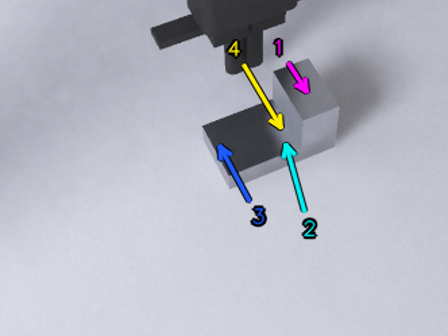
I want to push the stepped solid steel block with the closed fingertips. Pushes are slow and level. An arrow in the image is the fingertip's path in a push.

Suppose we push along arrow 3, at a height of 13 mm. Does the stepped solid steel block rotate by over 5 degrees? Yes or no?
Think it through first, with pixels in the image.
The push goes from [249, 200] to [220, 146].
In the image, it goes mostly up.
The center of mass is at [282, 123].
The push's line passes left of the center of mass.
Pushing up, left of the center of mass, turns it clockwise.
Answer: Yes
